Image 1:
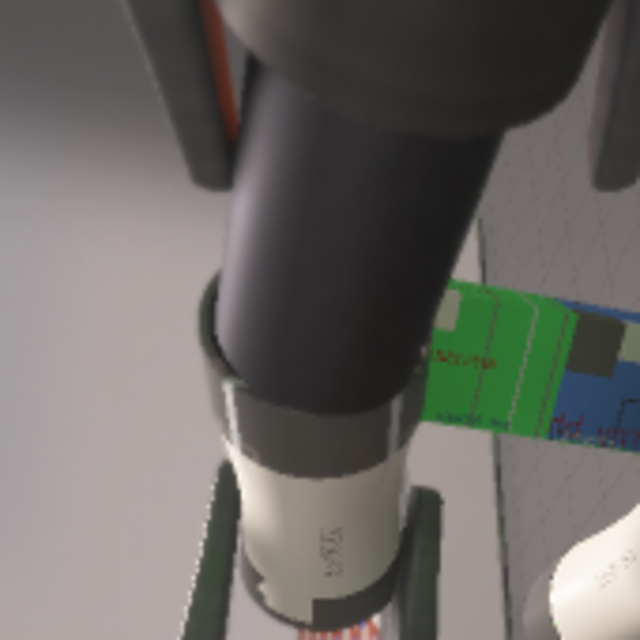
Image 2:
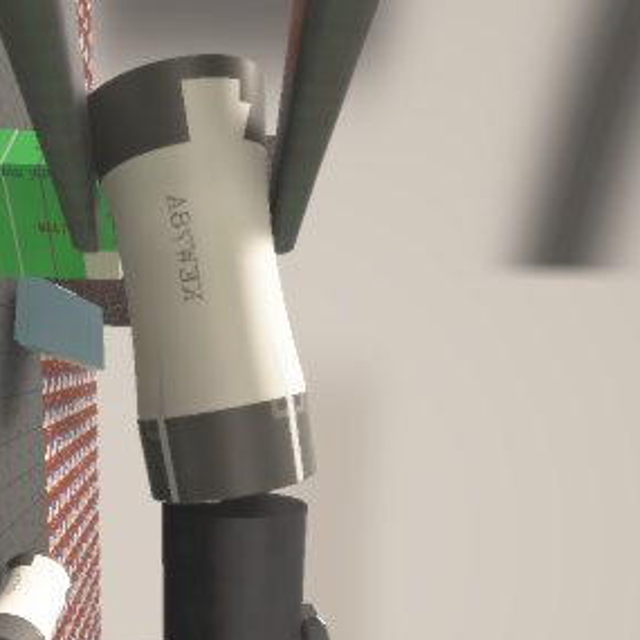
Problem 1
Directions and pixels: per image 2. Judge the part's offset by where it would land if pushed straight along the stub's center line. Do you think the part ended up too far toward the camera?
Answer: No
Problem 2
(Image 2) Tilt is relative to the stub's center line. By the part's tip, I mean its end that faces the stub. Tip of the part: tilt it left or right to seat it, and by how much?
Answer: Left by 10°
